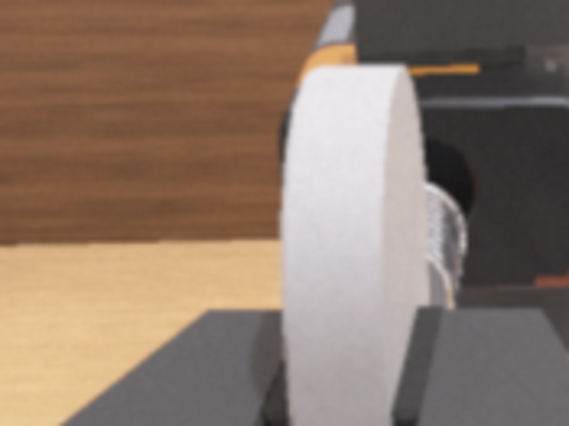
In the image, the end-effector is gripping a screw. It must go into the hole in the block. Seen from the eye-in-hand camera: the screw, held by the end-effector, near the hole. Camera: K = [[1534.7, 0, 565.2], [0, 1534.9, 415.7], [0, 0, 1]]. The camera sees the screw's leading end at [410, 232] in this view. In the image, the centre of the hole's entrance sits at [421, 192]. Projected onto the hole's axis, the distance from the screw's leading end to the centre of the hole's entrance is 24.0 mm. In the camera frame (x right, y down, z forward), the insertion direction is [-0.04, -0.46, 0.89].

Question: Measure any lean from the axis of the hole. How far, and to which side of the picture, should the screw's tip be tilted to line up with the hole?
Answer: 3° to the left
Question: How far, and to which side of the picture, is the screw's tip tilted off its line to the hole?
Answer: 3° to the right
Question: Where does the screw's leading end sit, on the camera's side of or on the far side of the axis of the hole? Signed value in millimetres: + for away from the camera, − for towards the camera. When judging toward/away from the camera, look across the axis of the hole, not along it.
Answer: -4.5
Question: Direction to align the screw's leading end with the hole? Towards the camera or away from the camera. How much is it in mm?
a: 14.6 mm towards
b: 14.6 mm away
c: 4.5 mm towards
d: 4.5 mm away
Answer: d
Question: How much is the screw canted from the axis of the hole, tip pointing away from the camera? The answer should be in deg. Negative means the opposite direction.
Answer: +1
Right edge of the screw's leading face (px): [464, 241]
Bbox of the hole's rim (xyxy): [368, 141, 474, 242]
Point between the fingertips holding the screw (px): [377, 346]
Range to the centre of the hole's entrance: 16.0 cm
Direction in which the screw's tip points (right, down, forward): [0.00, -0.43, 0.90]
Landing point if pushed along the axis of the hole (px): [422, 150]
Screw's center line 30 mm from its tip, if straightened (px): [389, 381]
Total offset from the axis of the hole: 4.5 mm
